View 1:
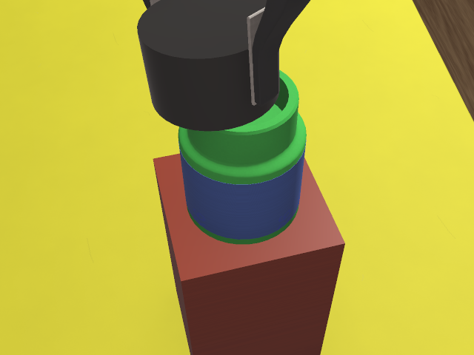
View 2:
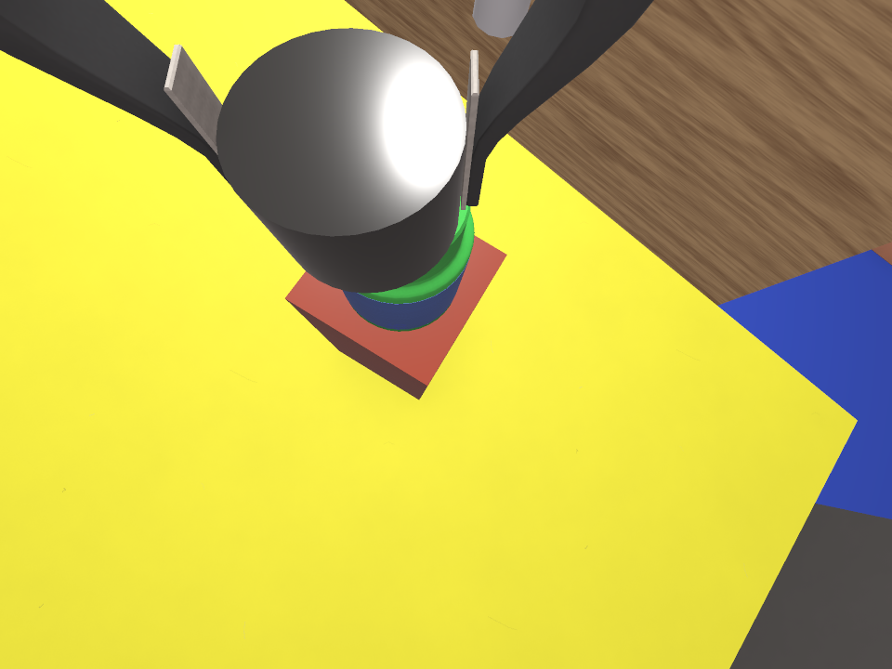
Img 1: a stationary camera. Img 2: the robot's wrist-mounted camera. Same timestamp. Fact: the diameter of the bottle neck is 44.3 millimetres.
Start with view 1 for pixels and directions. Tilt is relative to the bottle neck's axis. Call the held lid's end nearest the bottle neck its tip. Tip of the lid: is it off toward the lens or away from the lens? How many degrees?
Toward the lens, 4.1°
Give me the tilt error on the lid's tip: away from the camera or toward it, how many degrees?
Toward the camera, 4.1°
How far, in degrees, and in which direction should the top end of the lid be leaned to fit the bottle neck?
2.8° to the right
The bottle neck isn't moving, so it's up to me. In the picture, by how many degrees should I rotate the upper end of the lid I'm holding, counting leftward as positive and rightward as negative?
-2.8°
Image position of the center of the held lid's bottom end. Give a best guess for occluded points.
(215, 90)
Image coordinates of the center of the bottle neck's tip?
(241, 93)
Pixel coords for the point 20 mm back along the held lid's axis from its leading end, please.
(210, 45)
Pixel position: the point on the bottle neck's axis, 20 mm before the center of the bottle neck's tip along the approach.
(241, 51)
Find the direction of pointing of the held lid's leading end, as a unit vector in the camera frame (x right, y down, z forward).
[0.06, 0.71, 0.70]
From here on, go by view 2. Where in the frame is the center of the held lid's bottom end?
(370, 210)
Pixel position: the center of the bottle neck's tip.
(396, 192)
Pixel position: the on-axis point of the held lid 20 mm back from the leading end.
(354, 159)
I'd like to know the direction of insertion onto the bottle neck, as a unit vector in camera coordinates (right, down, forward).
[-0.10, 0.22, 0.97]
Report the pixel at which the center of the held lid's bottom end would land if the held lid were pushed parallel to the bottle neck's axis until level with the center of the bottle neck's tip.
(371, 214)
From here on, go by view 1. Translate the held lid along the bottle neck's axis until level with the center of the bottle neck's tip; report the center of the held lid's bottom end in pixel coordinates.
(215, 95)
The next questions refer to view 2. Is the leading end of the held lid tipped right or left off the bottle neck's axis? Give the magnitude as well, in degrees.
4.7° right
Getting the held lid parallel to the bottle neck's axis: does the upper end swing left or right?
right
